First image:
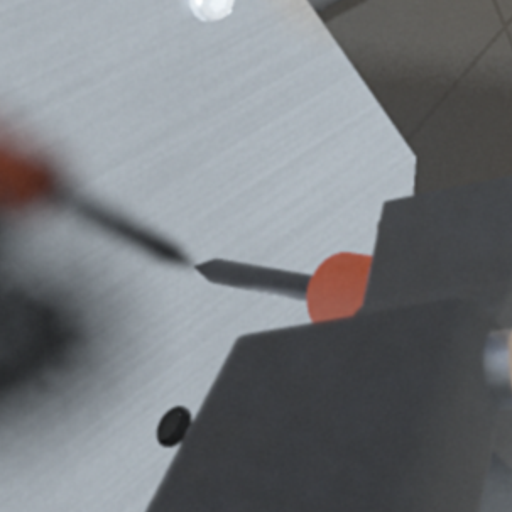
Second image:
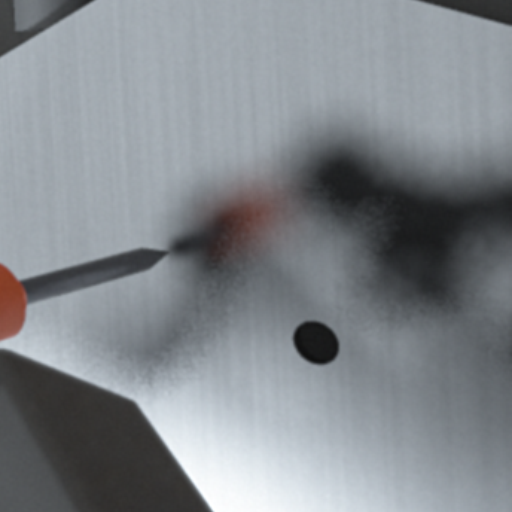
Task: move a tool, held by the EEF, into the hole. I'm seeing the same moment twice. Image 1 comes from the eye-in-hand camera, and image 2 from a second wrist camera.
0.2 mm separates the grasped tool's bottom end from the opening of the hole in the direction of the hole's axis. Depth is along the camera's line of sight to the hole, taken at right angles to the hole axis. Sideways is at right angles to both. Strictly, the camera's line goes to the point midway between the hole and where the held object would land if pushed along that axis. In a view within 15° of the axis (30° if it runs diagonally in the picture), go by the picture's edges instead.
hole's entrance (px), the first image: [174, 426]
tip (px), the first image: [195, 266]
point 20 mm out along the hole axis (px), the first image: [284, 484]
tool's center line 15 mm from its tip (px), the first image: [266, 280]
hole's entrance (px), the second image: [315, 342]
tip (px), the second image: [167, 252]
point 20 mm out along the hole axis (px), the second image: [235, 387]
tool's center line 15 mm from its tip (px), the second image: [83, 275]
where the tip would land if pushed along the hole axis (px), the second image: [168, 252]
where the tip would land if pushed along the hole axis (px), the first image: [194, 266]

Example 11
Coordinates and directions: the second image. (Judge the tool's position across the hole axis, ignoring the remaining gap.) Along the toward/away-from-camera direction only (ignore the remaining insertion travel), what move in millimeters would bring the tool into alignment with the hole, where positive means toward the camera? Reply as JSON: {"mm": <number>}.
{"mm": 11}

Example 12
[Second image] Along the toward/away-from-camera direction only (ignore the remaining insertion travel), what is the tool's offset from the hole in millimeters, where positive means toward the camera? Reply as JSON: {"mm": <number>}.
{"mm": -11}

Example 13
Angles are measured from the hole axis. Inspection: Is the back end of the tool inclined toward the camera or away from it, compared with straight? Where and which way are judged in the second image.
The back end is inclined 11° away from the camera.
